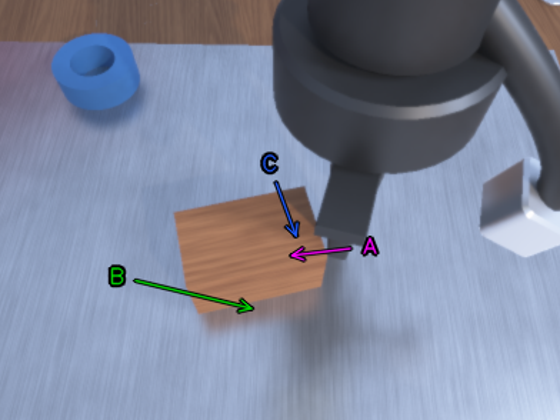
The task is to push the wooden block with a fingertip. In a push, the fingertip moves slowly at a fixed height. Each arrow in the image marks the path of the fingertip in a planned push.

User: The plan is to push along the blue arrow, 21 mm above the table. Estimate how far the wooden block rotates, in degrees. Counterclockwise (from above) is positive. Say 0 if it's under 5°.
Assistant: -34
